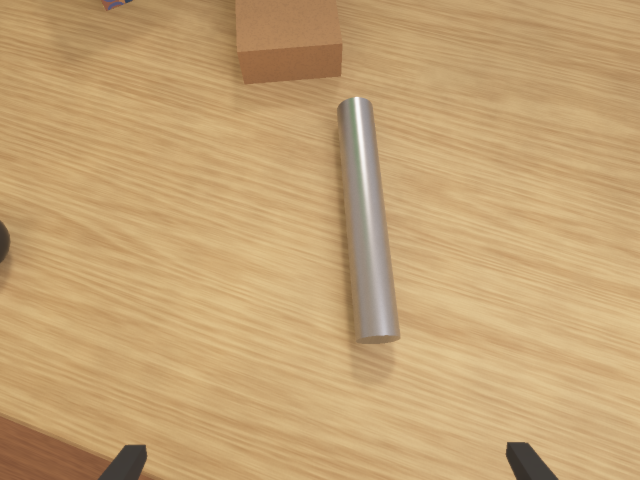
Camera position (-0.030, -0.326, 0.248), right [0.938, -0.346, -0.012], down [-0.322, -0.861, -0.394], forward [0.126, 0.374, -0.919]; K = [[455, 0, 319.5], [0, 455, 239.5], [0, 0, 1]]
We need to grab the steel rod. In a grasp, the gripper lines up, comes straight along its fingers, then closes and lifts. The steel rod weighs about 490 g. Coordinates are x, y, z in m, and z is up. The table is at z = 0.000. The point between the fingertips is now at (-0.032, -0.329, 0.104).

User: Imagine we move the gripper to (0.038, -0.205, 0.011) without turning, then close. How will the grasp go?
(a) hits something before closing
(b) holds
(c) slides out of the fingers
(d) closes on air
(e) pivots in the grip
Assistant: b

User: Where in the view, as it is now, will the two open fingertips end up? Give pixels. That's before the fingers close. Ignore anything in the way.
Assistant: (275, 186) and (450, 184)
